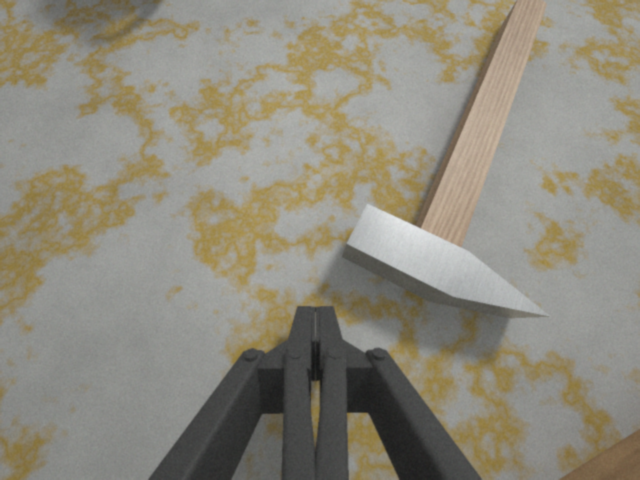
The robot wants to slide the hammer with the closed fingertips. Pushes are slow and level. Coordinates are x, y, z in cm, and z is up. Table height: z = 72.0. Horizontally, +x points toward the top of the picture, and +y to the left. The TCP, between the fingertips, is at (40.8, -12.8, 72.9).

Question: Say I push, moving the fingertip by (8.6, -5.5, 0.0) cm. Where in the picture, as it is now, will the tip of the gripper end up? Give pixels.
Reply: (407, 173)

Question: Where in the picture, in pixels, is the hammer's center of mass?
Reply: (431, 236)

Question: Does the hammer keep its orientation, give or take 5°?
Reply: No.

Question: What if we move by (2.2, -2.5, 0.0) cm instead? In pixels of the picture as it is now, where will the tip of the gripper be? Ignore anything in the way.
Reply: (364, 279)

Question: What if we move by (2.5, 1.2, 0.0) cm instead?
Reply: (292, 272)
